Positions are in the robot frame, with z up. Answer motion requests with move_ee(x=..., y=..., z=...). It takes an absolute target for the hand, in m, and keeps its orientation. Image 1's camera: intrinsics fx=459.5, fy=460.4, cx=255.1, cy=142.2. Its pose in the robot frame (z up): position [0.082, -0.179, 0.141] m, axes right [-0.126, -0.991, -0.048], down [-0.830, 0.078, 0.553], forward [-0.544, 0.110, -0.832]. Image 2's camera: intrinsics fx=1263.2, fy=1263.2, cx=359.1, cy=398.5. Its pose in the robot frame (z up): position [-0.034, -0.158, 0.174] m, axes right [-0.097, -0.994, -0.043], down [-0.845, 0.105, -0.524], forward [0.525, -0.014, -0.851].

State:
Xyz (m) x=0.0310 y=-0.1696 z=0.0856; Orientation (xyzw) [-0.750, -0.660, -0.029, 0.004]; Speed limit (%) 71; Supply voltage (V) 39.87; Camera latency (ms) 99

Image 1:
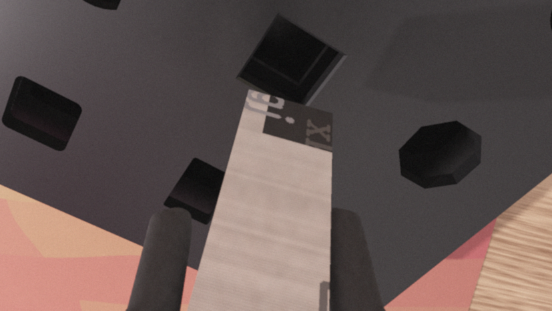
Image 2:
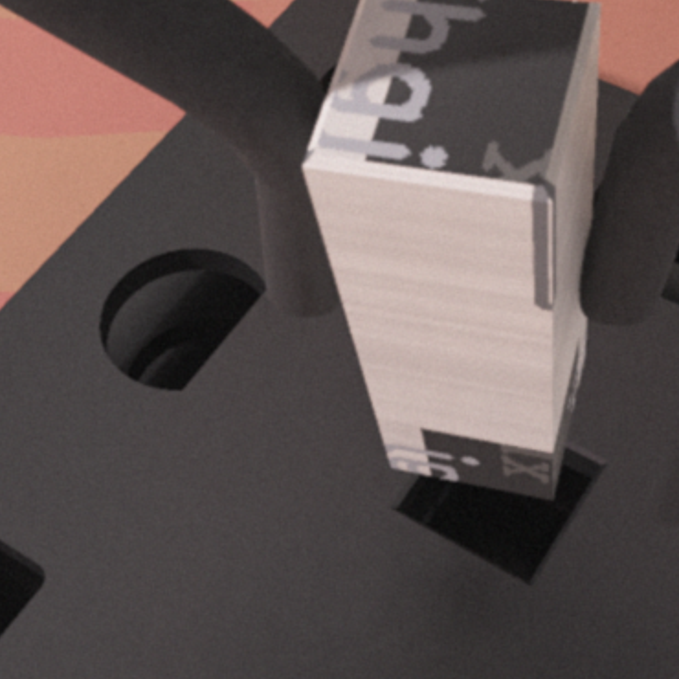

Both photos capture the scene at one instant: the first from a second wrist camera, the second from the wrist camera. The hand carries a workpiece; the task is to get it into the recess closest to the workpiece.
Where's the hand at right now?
x=0.0310 y=-0.1696 z=0.0856
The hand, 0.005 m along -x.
move_ee(x=0.0260, y=-0.1696, z=0.0856)
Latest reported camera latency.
99 ms
